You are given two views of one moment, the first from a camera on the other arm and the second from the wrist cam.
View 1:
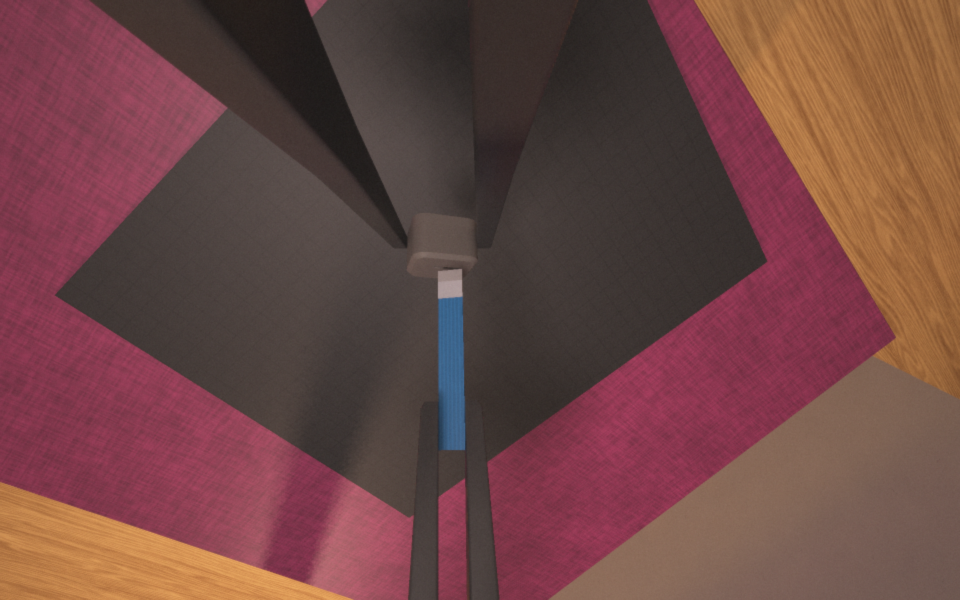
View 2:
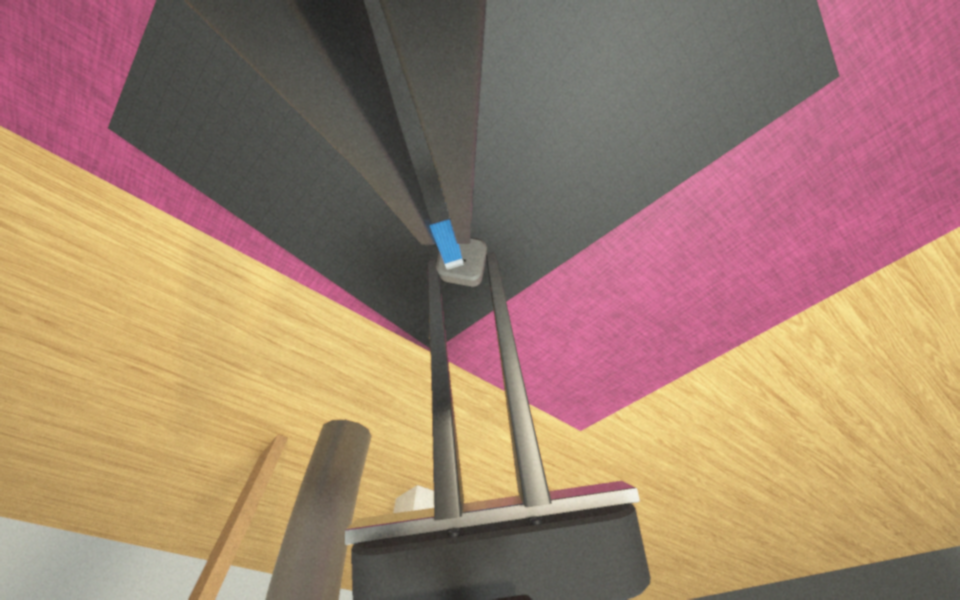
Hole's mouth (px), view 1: (447, 268)
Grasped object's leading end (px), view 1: (450, 270)
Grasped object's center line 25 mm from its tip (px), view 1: (450, 341)
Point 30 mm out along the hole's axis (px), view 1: (448, 350)
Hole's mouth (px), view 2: (456, 258)
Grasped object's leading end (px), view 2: (455, 266)
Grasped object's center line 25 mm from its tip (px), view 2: (450, 251)
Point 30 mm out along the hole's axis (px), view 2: (451, 238)
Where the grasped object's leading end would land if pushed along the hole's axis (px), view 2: (455, 268)
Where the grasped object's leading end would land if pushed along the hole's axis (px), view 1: (450, 263)

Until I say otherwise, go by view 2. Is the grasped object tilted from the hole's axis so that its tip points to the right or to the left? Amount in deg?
0.0 degrees

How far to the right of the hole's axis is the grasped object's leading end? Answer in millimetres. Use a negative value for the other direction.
-2

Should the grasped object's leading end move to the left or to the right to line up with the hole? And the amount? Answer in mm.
2 mm right

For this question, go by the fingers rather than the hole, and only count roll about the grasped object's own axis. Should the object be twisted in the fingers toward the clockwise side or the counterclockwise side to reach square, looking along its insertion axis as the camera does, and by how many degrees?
the clockwise side, 17.0 degrees

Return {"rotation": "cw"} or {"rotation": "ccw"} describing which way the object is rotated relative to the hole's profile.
{"rotation": "ccw"}

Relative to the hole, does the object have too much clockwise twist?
No.

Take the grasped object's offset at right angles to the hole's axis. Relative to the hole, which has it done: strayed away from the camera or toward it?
toward
